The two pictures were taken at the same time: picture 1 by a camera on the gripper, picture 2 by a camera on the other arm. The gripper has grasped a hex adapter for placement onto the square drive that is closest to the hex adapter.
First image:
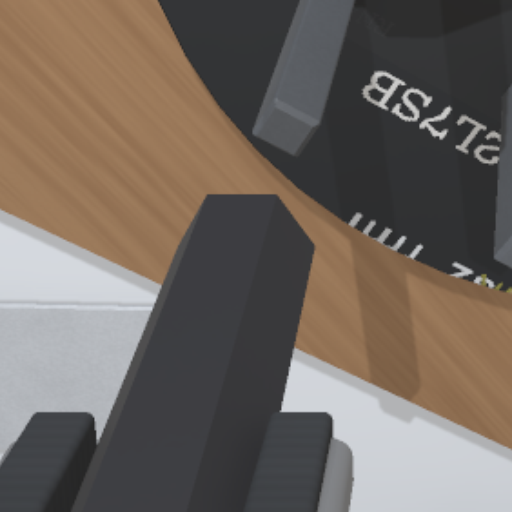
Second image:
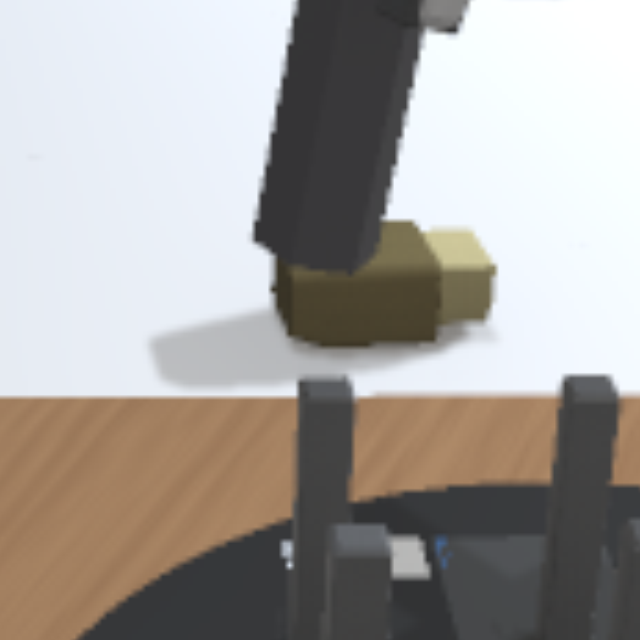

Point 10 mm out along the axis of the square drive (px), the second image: x=330, y=310
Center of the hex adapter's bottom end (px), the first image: x=247, y=244
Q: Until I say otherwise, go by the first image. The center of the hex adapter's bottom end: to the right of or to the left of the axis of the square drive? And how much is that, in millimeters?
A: 0.1 mm left
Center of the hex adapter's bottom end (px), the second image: x=314, y=249
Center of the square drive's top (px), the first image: x=284, y=131
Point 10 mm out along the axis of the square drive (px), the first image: x=268, y=183
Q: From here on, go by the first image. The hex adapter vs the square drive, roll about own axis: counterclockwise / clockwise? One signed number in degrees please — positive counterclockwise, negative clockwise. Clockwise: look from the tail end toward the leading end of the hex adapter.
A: 32
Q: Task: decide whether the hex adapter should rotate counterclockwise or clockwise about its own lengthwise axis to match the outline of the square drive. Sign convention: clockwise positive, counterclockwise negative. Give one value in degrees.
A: 32
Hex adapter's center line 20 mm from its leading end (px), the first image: x=210, y=364
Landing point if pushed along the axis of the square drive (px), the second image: x=308, y=387
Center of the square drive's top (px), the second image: x=327, y=386
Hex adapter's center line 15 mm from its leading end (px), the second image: x=338, y=127
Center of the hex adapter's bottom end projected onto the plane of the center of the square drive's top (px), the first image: x=279, y=146
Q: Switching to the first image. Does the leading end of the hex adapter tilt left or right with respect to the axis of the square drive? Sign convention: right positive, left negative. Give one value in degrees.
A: 0
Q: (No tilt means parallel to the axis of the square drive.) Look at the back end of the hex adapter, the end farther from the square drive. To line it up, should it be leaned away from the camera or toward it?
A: Away
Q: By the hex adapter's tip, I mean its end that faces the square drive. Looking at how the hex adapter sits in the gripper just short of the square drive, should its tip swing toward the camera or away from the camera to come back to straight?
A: Its tip should swing 9° toward the camera.
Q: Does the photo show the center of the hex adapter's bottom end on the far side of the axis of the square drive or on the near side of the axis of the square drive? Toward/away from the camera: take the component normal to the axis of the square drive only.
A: Far side
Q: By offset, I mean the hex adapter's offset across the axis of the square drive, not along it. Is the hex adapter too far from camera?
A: Yes
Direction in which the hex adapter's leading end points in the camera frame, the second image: [-0.22, 0.86, 0.45]
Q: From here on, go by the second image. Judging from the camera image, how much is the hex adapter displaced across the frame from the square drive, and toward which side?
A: 2.3 mm toward the left
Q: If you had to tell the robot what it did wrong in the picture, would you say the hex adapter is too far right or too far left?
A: I'd say it's too far left.
